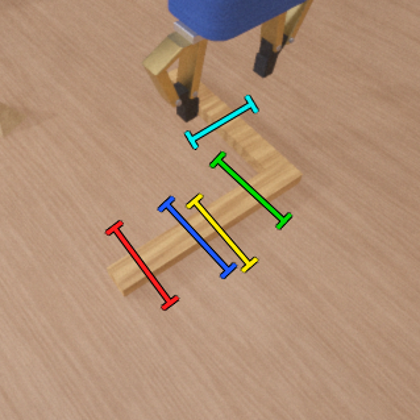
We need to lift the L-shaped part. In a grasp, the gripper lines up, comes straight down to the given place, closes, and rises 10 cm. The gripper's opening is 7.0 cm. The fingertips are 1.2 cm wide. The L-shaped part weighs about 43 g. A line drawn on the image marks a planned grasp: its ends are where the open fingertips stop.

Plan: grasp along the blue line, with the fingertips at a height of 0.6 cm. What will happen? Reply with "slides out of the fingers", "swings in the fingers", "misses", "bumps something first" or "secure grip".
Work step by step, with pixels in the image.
Open fingertips: [166, 204] and [228, 270]
Way in: clear.
The fingers overlap it by 0.5 cm from their tips.
Width at the pads: 2.0 cm
Once gripped, the pads press on it head-on.
Weight: about 43 g
Center of mass: [215, 169], 6.2 cm horizontally from the middle of where it's gripped
The pads can hold that.
Answer: secure grip
